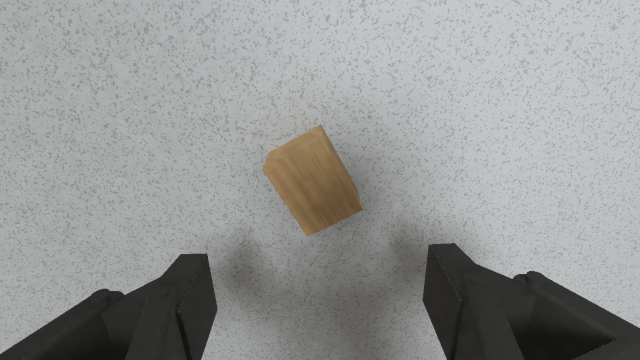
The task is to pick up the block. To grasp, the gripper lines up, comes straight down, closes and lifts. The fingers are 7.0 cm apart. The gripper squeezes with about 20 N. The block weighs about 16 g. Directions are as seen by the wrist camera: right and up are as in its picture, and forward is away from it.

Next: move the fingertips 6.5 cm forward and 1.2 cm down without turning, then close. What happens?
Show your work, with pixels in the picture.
Open fingertips: (251, 269) and (387, 263)
Their height above the table: 1.6 cm
Way in: clear.
Between the pads: nothing. They close 1.1 cm to the side of it.
Answer: The fingers miss it, and close on air.
